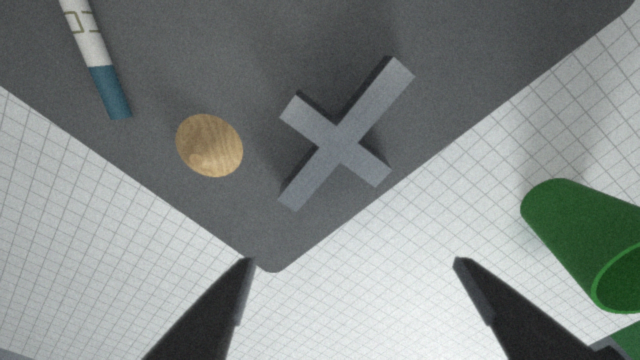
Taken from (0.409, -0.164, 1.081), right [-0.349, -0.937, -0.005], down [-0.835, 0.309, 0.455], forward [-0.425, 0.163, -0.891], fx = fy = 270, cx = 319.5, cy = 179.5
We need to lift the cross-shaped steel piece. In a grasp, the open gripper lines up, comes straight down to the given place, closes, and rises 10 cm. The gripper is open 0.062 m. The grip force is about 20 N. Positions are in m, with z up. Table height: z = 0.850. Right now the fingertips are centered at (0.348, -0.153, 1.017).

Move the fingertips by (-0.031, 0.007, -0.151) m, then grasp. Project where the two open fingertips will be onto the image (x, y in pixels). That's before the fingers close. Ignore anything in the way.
(302, 162) and (374, 162)

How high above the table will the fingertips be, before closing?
0.016 m

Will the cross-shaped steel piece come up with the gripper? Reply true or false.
false
